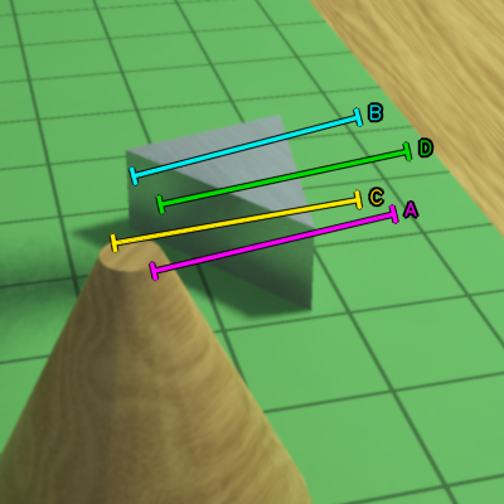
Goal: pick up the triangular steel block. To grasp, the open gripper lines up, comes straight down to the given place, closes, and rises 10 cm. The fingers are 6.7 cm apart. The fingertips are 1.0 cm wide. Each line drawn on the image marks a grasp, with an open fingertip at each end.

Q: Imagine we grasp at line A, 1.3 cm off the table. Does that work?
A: Yes.
